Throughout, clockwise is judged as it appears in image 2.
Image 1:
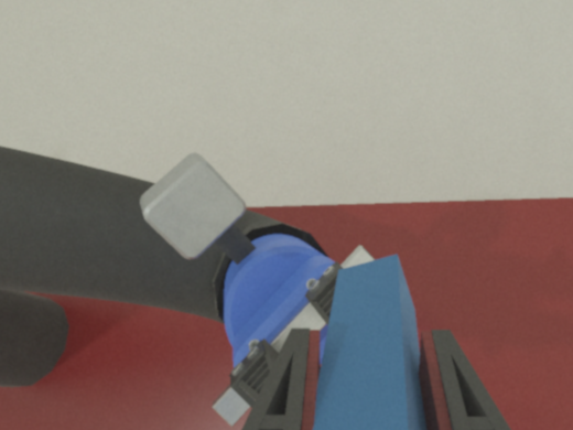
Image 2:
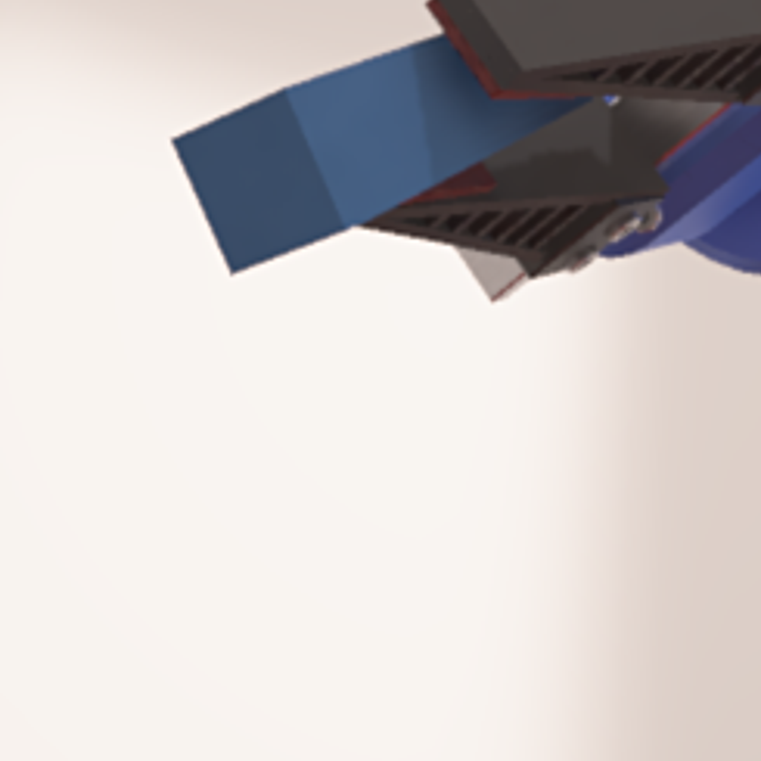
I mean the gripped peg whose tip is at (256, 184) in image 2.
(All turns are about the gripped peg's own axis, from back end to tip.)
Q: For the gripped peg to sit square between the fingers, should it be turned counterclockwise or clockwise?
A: counterclockwise
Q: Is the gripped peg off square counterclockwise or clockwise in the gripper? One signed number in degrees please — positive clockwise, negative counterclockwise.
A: 18
